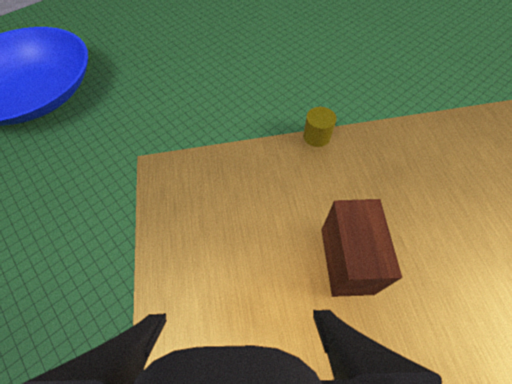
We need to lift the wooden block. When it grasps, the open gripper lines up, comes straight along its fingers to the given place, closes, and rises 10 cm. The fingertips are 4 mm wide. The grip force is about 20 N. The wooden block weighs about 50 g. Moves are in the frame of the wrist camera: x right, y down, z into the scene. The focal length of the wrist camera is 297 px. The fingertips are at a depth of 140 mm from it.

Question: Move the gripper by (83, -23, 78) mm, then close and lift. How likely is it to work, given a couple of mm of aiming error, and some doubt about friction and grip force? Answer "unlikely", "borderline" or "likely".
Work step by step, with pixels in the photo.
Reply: Open fingertips: (311, 241) and (405, 238)
Their height above the table: 20 mm
Way in: clear.
The fingers overlap it by 40 mm from their tips.
Width at the pads: 31 mm
Once gripped, the pads press on it head-on.
Weight: about 50 g
Center of mass: (355, 249)
The pads can hold that.
Answer: likely
